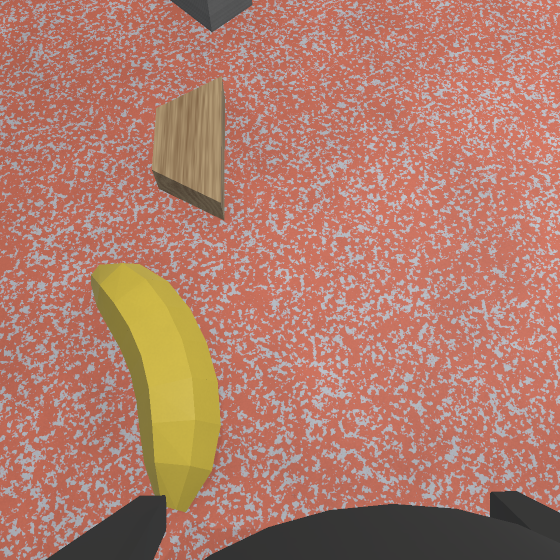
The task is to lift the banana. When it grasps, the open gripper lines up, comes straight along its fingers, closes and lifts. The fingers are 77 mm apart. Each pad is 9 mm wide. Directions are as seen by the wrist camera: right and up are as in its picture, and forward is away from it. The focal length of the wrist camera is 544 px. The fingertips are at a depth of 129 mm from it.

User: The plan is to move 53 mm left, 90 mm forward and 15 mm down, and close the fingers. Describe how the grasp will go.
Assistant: It's held firmly, and lifts cleanly.

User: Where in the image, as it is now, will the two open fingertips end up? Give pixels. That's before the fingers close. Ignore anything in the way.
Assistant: (83, 452) and (273, 450)

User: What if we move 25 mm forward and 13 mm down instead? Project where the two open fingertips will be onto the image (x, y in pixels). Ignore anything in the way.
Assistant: (184, 518) and (456, 515)

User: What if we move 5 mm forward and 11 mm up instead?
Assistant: (170, 457) and (481, 454)

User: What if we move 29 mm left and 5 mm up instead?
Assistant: (42, 488) and (366, 484)

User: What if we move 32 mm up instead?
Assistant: (166, 376) and (490, 372)
